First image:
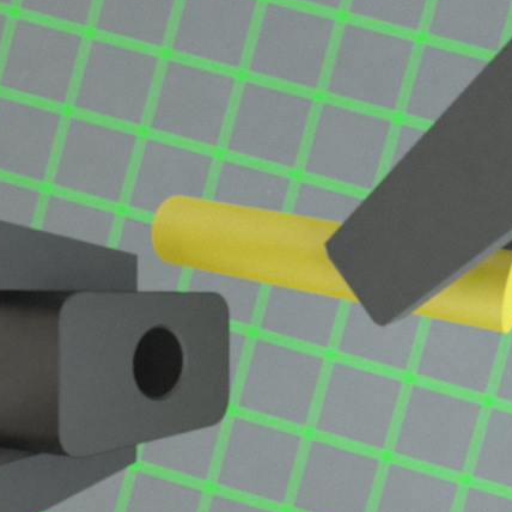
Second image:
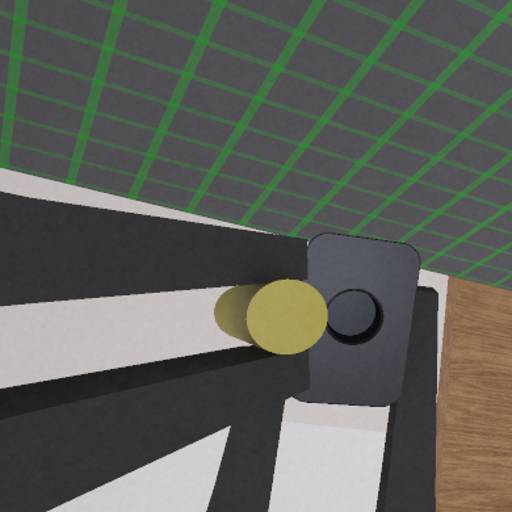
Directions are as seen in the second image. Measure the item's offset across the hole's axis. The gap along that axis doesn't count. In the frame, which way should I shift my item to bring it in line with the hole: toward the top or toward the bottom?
bottom
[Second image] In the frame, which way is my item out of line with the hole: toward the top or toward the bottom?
top
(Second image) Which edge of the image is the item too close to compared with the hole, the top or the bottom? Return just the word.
top
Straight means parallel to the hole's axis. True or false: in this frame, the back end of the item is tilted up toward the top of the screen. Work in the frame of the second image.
True
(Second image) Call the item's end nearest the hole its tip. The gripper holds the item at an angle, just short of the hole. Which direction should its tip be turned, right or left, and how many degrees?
Right, 10 degrees
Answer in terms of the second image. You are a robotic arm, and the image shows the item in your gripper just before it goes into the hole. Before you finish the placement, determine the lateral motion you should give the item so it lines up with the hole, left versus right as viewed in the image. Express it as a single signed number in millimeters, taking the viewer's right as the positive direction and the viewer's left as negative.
+17.5 mm
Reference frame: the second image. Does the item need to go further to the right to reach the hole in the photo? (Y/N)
Y
